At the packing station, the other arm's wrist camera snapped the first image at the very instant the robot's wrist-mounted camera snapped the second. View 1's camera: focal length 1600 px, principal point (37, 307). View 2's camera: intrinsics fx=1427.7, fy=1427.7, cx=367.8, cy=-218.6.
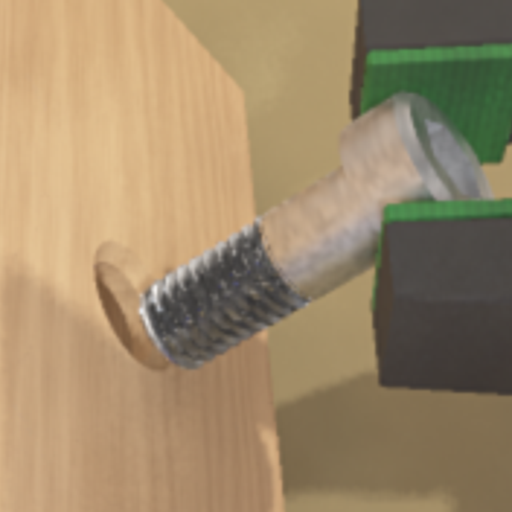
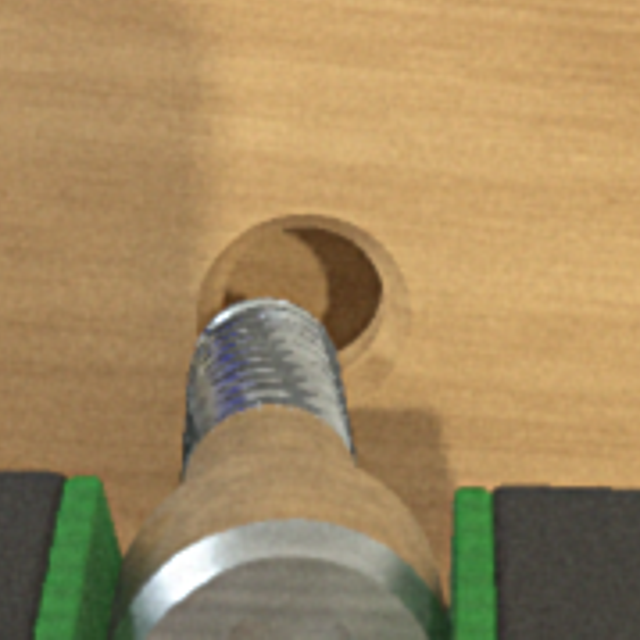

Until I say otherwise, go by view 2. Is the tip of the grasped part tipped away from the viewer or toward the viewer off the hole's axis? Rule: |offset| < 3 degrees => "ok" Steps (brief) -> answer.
If it were straight, the grasped part would be seen about 30° from end-on
It's seen about 23° from end-on
Its rear end leans 30 - 23 = 7° toward the viewer, so its tip points away from the viewer
Answer: away
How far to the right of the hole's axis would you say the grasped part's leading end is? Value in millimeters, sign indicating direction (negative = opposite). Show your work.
Tip at (263, 369), hole at (303, 316)
Gap along the axis ≈ 2.5 mm
Pushed straight in, it lands at (264, 353)
Its miss has a component of 38.9 px to the left
Scale that way ≈ 12.49 px/mm
Offset = 38.9 / 12.49 = 3.1 mm
Answer: -3.1
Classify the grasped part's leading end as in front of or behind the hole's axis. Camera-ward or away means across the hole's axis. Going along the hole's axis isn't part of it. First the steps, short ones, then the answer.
View 2: tip at (263, 369), hole at (303, 316)
View 1: tip at (168, 329), hole at (135, 305)
Let g be the gap along the axis, d the offset away from view 2's camera, and s the offset to the right in view 2
s ≈ -3.1 mm
In view 2 it looks 3.8 mm out along the axis: 0.47 g + 0.88 d + 0.02 s = 3.8
In view 1 it looks 2.4 mm out along the axis: 0.9 g + 0.33 d + 0.27 s = 2.4
Solving: g = 2.5 mm, d = 3.1 mm
Answer: behind
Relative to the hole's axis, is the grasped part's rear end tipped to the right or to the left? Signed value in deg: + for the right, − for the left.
3
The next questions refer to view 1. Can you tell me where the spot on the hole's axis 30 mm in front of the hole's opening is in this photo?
(353, 204)
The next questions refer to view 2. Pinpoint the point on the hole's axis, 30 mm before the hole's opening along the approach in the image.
(306, 568)
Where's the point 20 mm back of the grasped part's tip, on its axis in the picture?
(271, 502)
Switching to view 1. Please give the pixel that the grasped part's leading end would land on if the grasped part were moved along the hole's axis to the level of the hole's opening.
(151, 337)
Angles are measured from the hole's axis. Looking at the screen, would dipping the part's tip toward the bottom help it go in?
No
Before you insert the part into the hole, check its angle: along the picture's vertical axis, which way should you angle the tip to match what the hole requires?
Up
